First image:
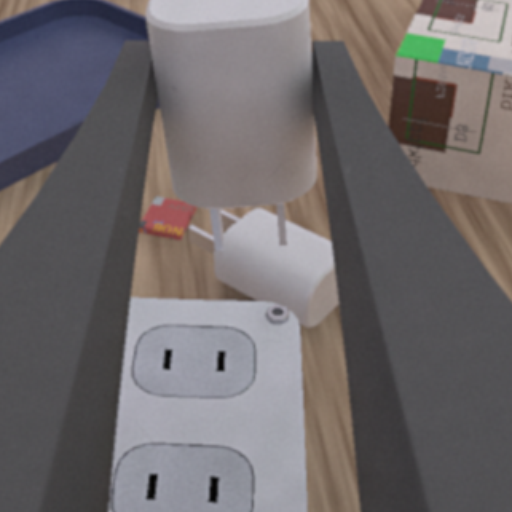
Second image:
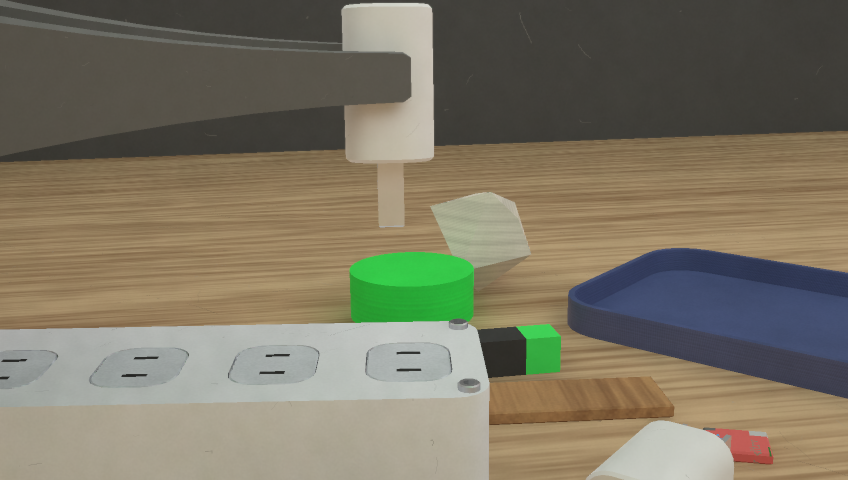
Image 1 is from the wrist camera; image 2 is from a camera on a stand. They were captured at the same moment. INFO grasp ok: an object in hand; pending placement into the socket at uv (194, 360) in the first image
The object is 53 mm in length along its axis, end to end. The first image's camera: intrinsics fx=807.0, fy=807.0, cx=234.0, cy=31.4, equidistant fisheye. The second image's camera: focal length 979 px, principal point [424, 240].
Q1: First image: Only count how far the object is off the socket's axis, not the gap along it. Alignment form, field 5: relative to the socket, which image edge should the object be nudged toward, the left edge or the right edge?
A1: Left edge

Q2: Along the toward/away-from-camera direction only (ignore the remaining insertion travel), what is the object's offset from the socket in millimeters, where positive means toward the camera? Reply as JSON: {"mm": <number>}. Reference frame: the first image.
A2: {"mm": 4.5}

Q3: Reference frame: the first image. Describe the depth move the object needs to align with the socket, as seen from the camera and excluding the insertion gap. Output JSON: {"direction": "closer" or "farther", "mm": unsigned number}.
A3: {"direction": "farther", "mm": 4.5}

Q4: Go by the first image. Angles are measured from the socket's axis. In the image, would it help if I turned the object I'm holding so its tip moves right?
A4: No

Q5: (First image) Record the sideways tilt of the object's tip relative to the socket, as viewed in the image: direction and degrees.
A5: Right, 5°

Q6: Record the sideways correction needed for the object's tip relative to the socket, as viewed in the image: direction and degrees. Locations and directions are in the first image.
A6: Left, 5°
